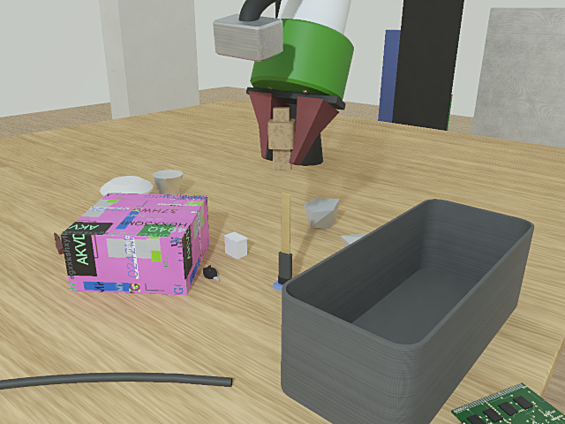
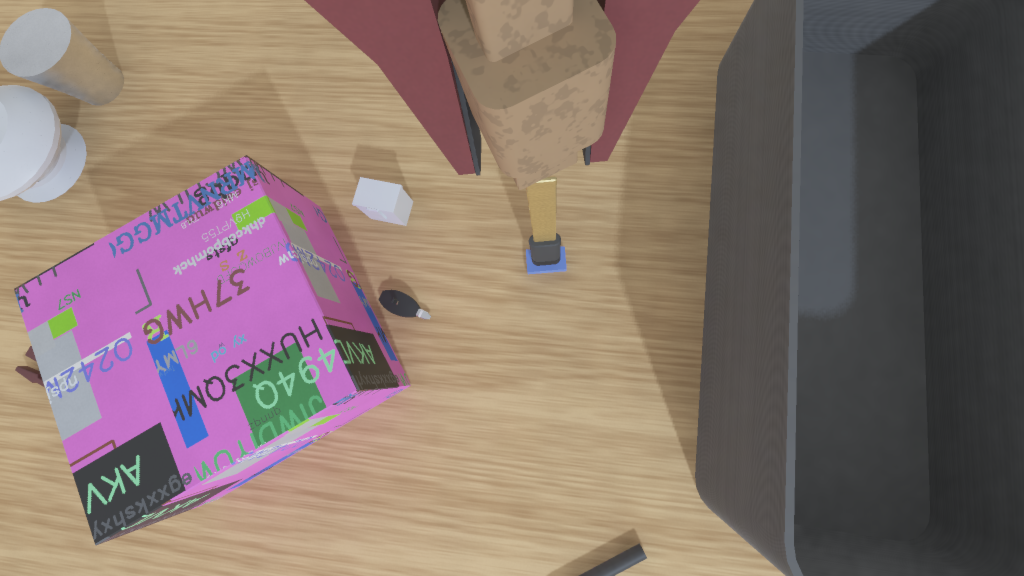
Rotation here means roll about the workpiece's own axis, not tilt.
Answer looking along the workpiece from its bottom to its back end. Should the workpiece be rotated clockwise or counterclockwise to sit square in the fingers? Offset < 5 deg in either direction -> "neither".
Counterclockwise

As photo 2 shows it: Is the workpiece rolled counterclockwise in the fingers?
Yes

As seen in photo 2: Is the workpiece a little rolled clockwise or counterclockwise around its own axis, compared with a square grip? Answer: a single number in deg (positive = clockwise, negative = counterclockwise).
-21.1
